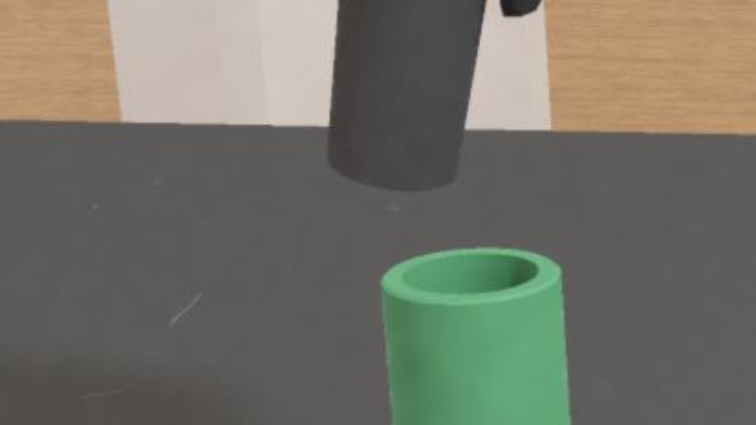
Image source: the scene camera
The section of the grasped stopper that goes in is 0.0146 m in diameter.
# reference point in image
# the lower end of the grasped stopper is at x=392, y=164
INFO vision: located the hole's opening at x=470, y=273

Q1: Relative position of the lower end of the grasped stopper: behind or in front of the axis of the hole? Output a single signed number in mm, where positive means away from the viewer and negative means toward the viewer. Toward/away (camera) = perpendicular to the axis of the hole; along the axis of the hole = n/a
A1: -15.3

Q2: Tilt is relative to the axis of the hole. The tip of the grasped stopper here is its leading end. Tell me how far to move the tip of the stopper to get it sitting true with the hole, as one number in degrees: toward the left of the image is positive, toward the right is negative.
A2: -11°

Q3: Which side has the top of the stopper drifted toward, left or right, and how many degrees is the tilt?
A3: Right, 11°

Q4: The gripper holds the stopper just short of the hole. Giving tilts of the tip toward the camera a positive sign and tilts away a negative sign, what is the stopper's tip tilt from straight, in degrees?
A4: -8°

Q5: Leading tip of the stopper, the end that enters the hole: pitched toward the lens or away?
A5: Away

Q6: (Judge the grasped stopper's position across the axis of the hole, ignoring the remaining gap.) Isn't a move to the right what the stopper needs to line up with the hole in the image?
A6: Yes

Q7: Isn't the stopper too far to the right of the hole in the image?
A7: No
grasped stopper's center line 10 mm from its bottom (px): x=403, y=74
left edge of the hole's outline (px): x=401, y=278
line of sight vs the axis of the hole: 73 degrees
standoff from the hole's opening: 17.0 mm
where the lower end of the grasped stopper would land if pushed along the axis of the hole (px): x=405, y=320
